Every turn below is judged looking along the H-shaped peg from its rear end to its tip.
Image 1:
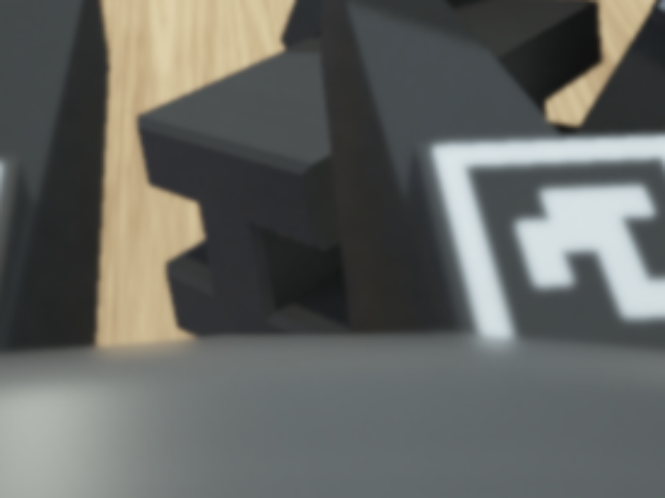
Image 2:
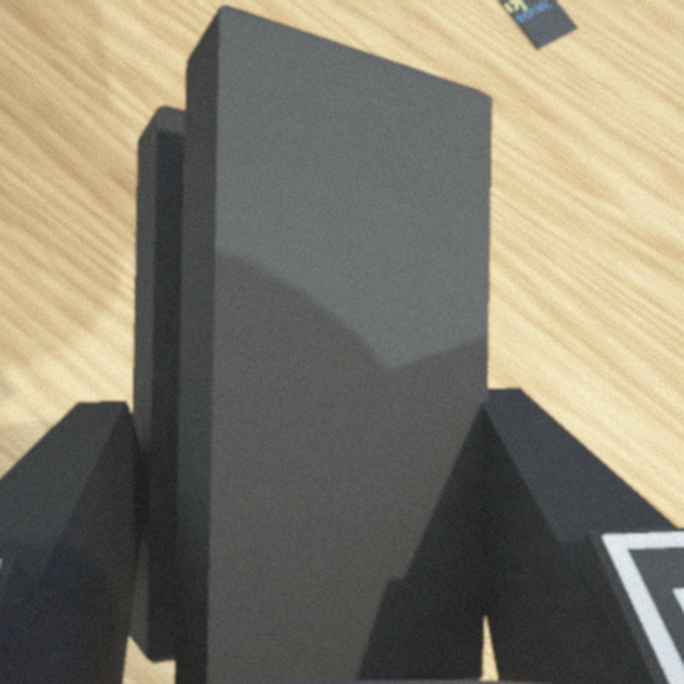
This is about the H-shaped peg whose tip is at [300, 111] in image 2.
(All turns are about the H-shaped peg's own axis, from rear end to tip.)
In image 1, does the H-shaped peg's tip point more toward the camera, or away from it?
toward

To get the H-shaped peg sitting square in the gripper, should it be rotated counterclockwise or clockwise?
counterclockwise
